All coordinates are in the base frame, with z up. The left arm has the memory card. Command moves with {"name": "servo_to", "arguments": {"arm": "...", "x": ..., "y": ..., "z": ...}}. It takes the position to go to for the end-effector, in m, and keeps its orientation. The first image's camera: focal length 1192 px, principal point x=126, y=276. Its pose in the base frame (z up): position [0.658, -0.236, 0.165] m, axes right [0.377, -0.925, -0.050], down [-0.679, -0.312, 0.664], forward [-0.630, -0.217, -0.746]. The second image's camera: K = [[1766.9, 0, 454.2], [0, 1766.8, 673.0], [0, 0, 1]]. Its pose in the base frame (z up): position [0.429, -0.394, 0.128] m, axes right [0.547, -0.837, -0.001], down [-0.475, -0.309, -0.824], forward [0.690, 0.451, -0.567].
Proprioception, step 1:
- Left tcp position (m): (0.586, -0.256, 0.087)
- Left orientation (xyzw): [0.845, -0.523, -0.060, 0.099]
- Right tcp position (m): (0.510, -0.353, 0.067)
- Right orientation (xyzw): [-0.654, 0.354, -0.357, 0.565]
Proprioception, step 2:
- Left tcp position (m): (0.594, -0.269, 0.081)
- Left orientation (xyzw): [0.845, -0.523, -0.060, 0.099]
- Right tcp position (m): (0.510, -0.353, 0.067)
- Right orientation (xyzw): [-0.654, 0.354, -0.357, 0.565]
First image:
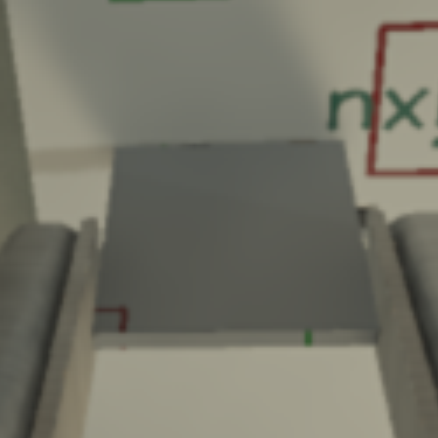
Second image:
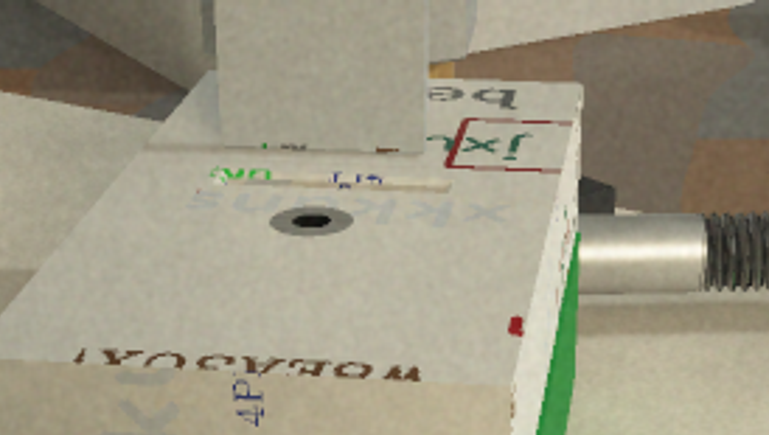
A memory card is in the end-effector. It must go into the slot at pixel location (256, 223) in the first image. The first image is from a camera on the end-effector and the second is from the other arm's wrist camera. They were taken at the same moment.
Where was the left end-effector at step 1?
(0.586, -0.256, 0.087)
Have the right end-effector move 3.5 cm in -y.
{"name": "servo_to", "arguments": {"arm": "right", "x": 0.510, "y": -0.388, "z": 0.067}}
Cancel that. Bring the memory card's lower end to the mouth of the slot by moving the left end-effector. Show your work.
Now at (0.594, -0.269, 0.081)
Move by (-0.008, -0.007, 0.000)
x: 0.594 - 0.008 = 0.586
y: -0.269 - 0.007 = -0.276
z: 0.081 + 0.000 = 0.081
=> {"name": "servo_to", "arguments": {"arm": "left", "x": 0.586, "y": -0.276, "z": 0.081}}
